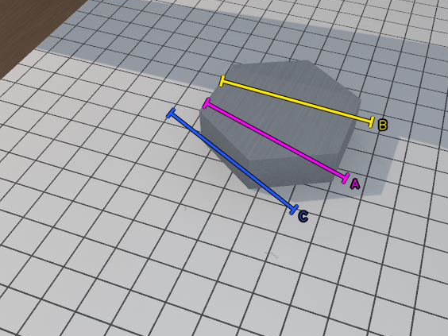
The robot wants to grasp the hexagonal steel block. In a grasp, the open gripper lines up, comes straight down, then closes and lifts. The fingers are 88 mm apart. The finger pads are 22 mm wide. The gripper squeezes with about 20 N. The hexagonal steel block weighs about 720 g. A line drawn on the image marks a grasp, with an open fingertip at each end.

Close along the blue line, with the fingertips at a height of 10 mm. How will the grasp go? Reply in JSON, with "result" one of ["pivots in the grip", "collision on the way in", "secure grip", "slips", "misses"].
{"result": "slips"}
